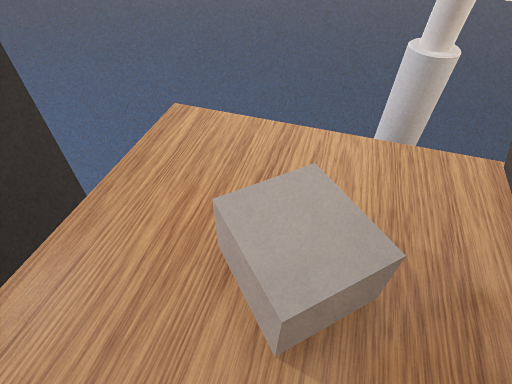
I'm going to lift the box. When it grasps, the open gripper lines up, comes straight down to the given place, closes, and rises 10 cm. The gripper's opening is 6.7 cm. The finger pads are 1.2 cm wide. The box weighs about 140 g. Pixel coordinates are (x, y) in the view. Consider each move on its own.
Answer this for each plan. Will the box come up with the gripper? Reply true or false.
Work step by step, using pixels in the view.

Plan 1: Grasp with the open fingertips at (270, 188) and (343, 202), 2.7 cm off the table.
Way in: clear.
The fingers overlap it by 3.5 cm from their tips.
They meet a corner or a slope.
That's too steep for friction to hold.
Answer: false

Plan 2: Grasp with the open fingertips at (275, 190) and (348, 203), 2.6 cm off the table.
Way in: clear.
The fingers overlap it by 3.5 cm from their tips.
They only catch its edge, so the first finger pushes it aside.
Answer: false
